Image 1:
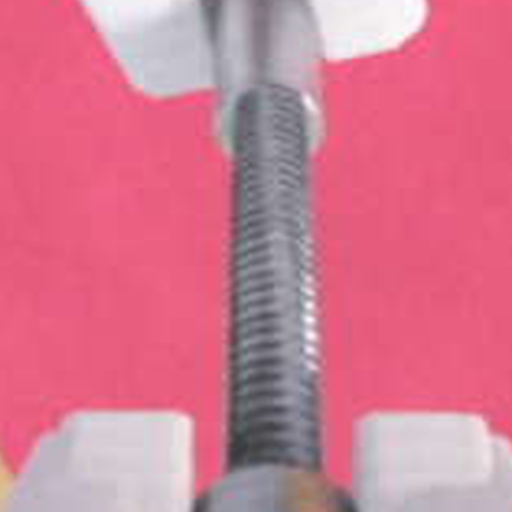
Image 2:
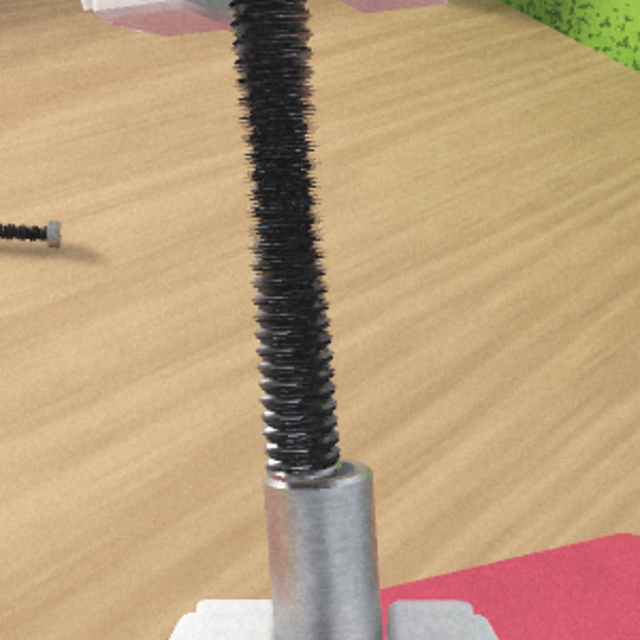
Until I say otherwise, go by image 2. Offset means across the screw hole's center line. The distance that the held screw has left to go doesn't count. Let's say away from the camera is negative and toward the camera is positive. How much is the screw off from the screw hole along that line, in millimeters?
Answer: +2.9 mm

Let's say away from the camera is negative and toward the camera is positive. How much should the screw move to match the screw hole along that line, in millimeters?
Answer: -2.9 mm

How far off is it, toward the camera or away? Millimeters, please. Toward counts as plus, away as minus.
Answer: +2.9 mm

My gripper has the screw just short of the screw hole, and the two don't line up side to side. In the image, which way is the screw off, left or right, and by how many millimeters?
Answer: Left, 1.1 mm

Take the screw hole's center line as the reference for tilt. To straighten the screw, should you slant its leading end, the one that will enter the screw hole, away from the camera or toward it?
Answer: toward
